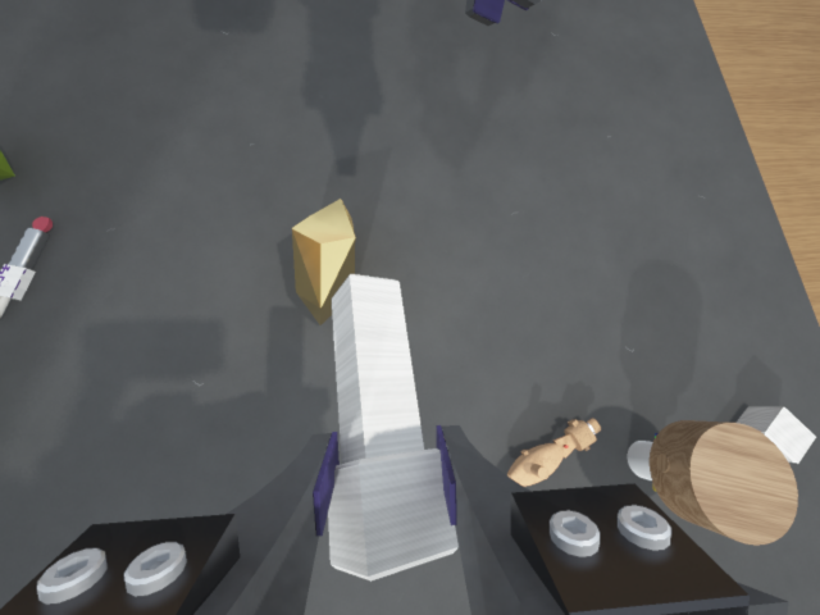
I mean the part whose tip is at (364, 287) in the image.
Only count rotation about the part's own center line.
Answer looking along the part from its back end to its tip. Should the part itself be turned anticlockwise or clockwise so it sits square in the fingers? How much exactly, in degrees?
28° anticlockwise
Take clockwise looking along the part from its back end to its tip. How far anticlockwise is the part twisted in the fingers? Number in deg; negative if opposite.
-28
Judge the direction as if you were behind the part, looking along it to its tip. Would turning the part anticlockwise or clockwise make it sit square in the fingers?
anticlockwise
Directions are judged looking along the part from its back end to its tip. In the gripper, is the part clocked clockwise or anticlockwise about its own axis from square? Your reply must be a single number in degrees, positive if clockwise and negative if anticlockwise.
+28
